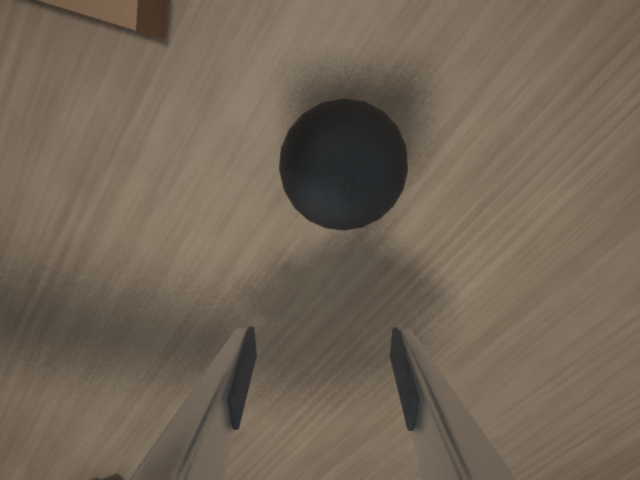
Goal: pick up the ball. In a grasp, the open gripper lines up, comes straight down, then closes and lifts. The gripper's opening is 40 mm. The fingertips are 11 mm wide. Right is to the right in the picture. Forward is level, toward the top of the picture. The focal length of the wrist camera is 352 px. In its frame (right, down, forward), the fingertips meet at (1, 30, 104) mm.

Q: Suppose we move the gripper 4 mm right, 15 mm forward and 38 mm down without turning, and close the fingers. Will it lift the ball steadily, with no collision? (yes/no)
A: no

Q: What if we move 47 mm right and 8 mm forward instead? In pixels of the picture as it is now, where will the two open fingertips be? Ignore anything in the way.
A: (416, 319) and (556, 320)

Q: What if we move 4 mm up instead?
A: (253, 350) and (393, 351)

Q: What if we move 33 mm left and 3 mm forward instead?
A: (141, 332) and (277, 332)

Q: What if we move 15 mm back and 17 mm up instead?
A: (248, 426) and (397, 427)

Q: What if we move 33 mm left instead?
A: (145, 340) and (280, 340)
